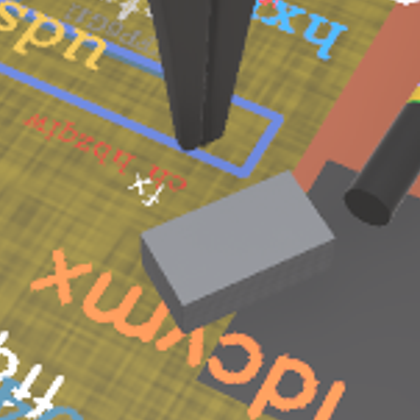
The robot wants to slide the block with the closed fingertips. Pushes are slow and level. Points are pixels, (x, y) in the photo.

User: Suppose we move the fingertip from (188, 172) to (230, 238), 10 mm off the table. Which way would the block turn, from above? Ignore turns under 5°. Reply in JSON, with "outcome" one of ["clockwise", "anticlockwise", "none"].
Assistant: {"outcome": "none"}
